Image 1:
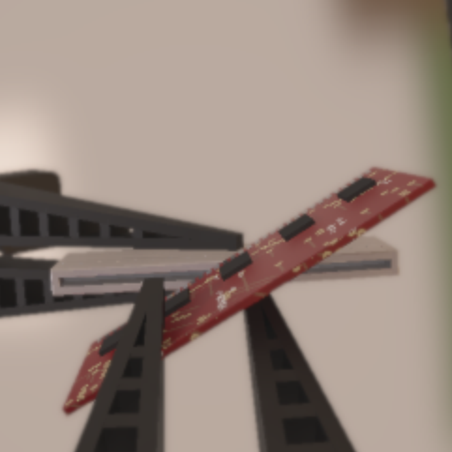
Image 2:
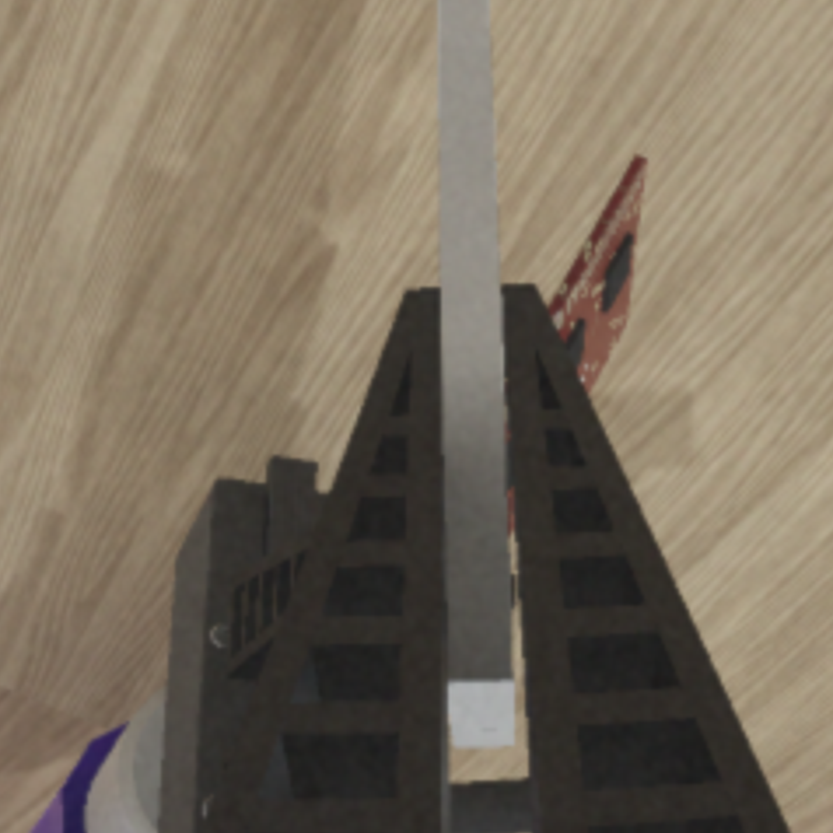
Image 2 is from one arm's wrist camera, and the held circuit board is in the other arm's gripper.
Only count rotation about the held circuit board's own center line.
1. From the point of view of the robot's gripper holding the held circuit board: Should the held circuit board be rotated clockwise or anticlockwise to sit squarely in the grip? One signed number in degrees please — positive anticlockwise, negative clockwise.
-29
